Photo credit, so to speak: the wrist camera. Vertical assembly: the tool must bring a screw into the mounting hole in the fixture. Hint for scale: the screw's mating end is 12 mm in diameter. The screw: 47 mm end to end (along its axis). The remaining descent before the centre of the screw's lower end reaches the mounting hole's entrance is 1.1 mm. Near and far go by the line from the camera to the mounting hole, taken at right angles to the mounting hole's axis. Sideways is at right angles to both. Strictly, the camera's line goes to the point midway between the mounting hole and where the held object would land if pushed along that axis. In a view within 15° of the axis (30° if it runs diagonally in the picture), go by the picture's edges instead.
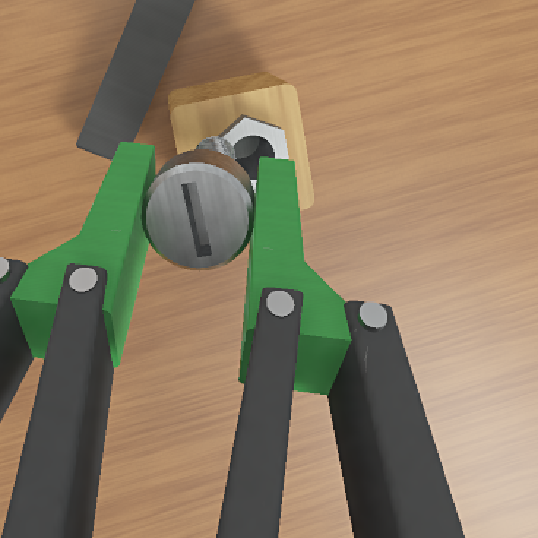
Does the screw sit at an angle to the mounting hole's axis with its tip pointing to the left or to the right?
right
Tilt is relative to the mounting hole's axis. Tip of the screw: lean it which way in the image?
Left
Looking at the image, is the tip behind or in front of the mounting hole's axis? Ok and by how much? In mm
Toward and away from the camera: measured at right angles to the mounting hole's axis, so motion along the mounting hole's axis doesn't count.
in front, 6 mm
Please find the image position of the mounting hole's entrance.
(252, 157)
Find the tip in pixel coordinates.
(215, 156)
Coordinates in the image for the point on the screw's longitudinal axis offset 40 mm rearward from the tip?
(200, 207)
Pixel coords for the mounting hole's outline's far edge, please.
(262, 177)
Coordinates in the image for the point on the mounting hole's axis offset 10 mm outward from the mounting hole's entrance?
(258, 167)
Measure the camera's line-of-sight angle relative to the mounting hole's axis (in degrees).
17 degrees
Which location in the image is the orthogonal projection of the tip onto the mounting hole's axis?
(253, 158)
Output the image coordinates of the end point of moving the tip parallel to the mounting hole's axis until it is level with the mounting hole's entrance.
(214, 155)
